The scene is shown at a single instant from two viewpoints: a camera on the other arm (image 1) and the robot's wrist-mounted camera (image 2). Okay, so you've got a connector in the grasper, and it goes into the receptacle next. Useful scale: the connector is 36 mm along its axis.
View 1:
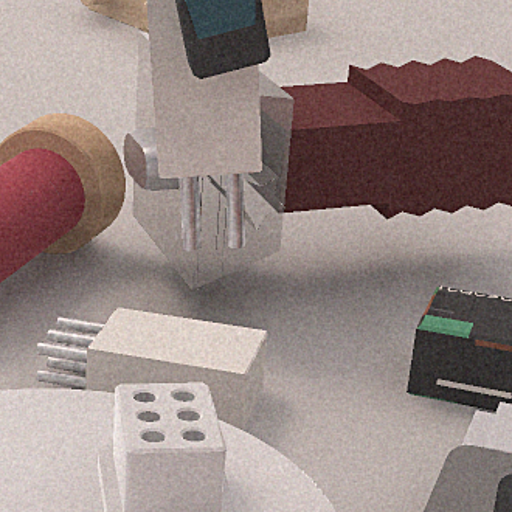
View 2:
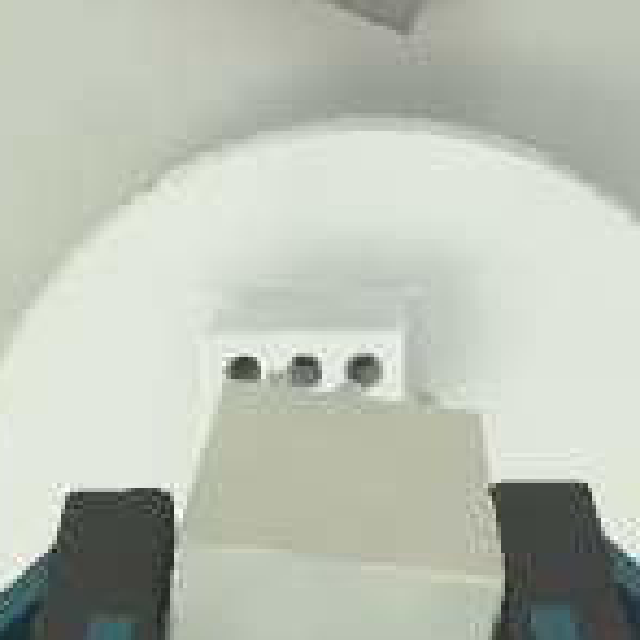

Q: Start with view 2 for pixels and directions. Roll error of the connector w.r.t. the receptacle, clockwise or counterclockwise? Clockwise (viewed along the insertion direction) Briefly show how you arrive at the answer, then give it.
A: Across its tip, its midline runs from (262, 417) to (427, 439)
Matched to the receptacle, that would run from (262, 428) to (428, 427)
So it's rolled about 8° clockwise
So: clockwise

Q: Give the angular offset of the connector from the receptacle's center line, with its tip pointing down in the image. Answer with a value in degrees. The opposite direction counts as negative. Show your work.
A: Tip at (345, 428)
30 mm back along its center line: (331, 613)
If it were straight, that would be at (352, 557)
The difference has a component of 57.1 px down in the image
At about 18.01 px/mm, that's 57.1 / 18.01 = 3.2 mm
Its tail end leans asin(3.2 / 30) = 6° that way, so its tip points up in the image
So: -6

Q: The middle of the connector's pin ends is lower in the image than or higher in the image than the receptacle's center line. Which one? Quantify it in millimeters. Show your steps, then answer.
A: Tip at (345, 428), receptacle at (305, 401)
Gap along the axis ≈ 26.4 mm
Pushed straight in, it lands at (341, 357)
Its miss has a component of 43.5 px up in the image
Scale that way ≈ 11.58 px/mm
Offset = 43.5 / 11.58 = 3.8 mm
So: higher, 3.8 mm

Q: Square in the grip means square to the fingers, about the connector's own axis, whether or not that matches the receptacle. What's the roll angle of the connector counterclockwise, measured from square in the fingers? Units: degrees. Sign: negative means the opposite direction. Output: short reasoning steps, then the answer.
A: Across its tip, its midline runs from (262, 417) to (427, 439)
Square in the fingers, that would run from (262, 428) to (428, 427)
So it's rolled about 8° clockwise
So: -8

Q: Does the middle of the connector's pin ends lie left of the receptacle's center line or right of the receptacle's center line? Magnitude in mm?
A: right, 3.2 mm

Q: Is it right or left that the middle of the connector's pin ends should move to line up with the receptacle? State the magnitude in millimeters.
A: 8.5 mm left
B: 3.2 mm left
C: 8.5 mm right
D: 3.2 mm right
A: B
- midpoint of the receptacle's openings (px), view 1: (168, 414)
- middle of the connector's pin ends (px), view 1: (214, 229)
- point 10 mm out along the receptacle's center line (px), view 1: (172, 344)
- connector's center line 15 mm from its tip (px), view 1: (207, 102)
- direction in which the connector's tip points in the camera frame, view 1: [0.10, 0.86, 0.50]
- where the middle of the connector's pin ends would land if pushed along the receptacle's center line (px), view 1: (201, 426)
